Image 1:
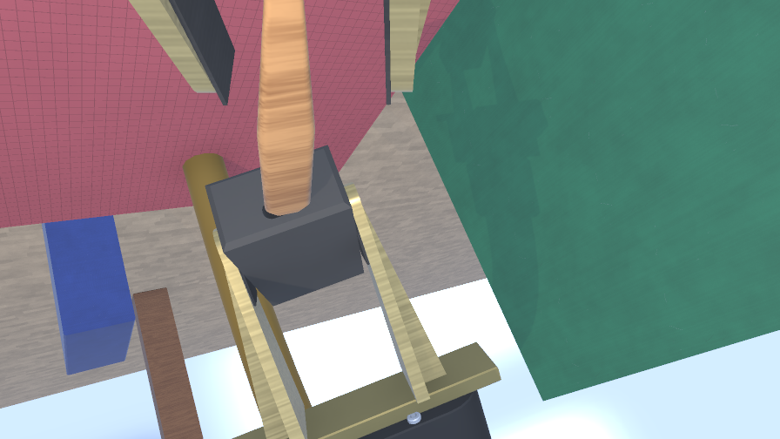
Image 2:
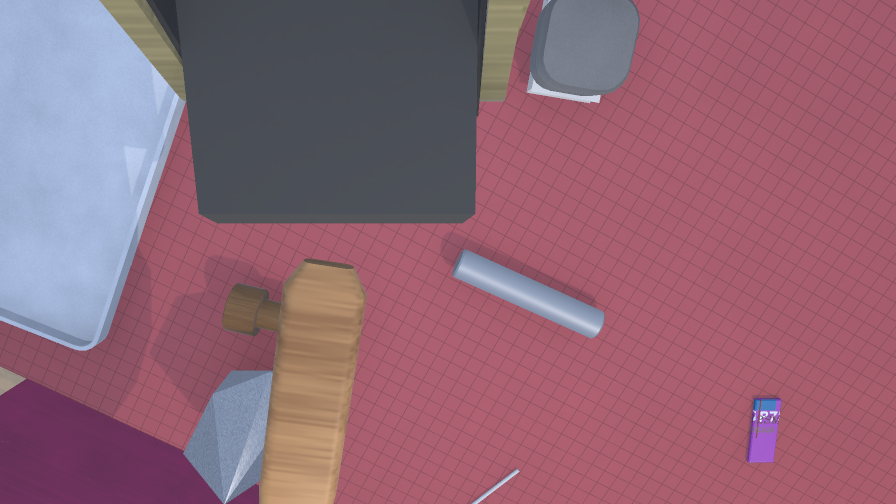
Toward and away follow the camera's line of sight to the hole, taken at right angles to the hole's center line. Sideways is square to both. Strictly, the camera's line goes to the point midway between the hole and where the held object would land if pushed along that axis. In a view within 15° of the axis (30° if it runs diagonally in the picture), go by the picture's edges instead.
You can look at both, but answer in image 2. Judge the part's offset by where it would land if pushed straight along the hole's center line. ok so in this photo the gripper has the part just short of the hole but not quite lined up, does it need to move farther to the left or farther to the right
farther to the right
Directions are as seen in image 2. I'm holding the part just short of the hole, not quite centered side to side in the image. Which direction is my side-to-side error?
Leftward.
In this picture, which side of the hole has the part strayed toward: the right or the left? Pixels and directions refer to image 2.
It has strayed toward the left.
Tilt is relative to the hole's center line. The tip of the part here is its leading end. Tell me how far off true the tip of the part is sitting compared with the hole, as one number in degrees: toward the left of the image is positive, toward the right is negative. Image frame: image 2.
-10°
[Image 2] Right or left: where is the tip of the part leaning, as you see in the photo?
right
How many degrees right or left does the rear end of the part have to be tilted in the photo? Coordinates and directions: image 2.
10° right.
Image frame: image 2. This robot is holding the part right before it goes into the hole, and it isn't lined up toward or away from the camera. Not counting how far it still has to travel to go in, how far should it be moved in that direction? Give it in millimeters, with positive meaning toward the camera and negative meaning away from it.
-4.4 mm
